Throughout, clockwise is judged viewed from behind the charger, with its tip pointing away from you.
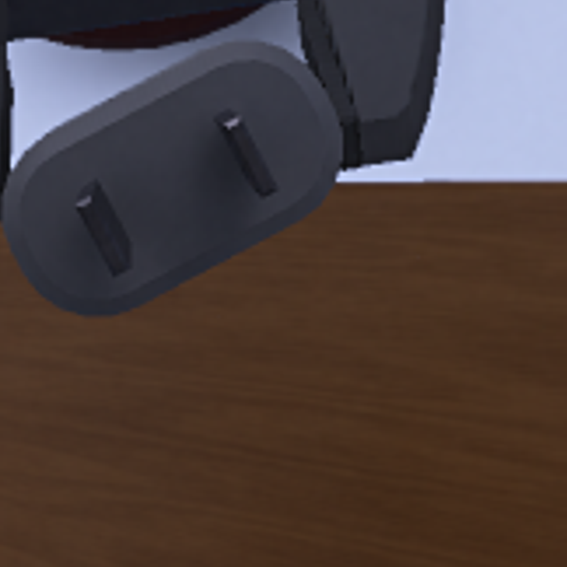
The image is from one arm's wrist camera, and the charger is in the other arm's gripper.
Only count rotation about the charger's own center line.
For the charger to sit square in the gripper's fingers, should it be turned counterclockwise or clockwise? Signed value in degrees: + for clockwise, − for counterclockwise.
-19
